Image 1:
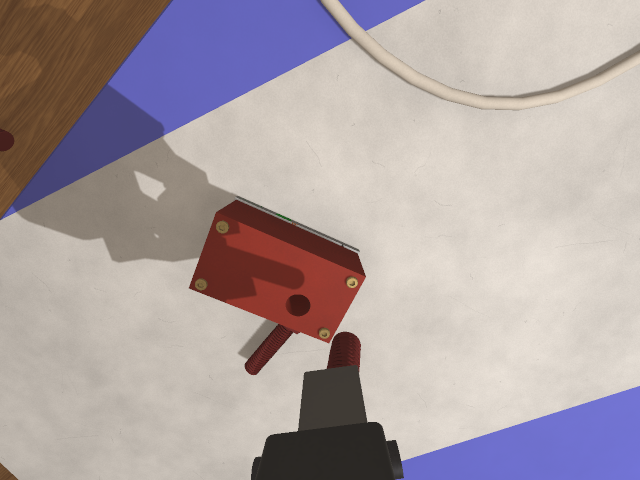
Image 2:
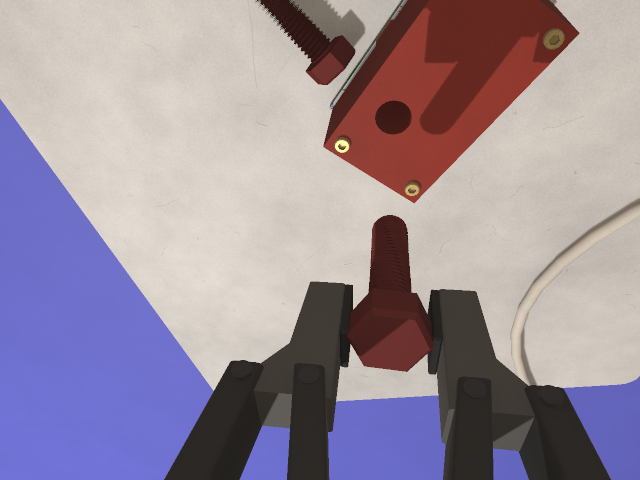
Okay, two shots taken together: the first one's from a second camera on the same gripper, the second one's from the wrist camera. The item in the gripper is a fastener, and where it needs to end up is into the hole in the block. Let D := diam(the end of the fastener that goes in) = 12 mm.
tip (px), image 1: (346, 343)
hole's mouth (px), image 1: (298, 305)
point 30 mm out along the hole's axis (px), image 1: (293, 340)
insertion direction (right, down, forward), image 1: [0.00, -0.30, 0.95]
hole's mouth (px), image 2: (393, 117)
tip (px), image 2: (389, 229)
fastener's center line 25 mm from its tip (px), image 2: (389, 270)
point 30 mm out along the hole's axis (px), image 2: (392, 159)
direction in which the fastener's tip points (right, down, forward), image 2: [0.12, -0.50, 0.86]
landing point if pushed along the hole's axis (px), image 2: (391, 171)
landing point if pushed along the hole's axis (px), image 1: (340, 298)
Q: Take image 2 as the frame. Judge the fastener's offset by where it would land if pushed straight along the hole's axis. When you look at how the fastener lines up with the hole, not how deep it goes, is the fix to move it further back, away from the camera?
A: No
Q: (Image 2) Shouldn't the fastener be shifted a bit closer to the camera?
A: Yes
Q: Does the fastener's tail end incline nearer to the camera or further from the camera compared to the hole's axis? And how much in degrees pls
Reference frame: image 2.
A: 10° nearer
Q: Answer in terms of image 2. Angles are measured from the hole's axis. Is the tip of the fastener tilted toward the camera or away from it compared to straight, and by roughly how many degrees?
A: Away from the camera, 10°
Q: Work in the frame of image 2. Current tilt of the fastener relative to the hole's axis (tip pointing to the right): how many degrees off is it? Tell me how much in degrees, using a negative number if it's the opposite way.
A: -1
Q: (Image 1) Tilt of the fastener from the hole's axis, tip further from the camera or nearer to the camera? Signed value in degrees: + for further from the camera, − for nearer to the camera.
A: -1
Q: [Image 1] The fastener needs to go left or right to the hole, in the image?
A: Left
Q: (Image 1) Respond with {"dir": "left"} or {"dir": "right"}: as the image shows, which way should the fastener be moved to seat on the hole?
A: {"dir": "left"}
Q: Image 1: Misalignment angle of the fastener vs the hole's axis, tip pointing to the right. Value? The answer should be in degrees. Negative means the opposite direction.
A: 10
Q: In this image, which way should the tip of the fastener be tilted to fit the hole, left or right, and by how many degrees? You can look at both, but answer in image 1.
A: Left, 10 degrees
